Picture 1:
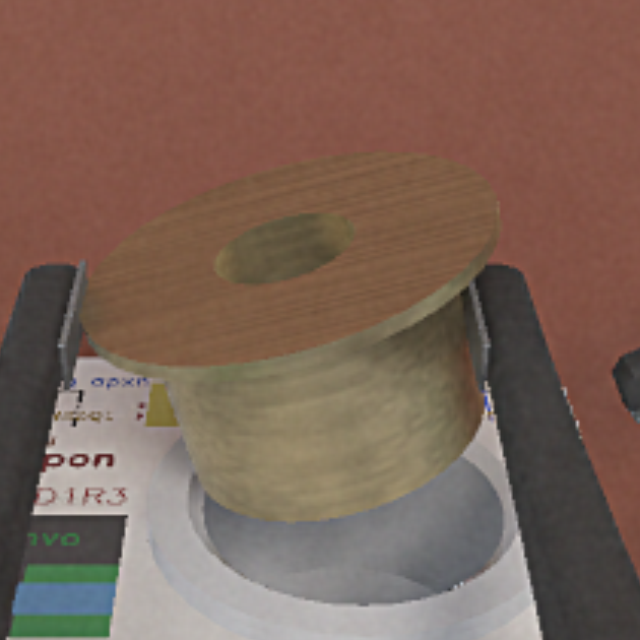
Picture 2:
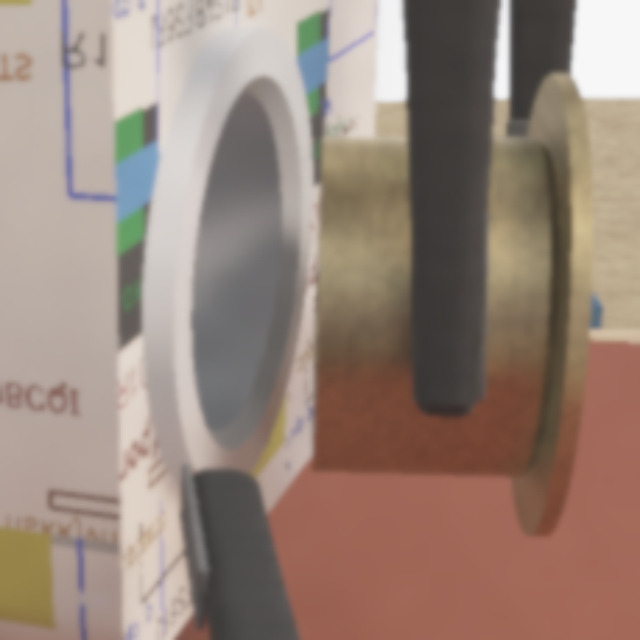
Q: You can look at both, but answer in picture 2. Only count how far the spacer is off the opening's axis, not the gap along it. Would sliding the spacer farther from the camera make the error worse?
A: Yes
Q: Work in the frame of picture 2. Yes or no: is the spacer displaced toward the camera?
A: No
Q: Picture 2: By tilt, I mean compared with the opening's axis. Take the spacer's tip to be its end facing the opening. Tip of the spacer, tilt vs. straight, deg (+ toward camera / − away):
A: 15°
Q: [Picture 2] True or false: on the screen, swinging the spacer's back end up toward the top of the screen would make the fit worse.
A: True
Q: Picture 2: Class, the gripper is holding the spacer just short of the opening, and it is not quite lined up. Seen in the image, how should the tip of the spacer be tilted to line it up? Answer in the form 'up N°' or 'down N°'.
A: up 4°
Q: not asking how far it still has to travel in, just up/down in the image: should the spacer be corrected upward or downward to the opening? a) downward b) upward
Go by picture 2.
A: b
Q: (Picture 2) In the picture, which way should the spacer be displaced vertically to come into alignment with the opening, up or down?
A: Up
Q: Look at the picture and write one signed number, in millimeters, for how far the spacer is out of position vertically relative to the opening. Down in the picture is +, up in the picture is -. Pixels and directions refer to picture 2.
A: +4 mm
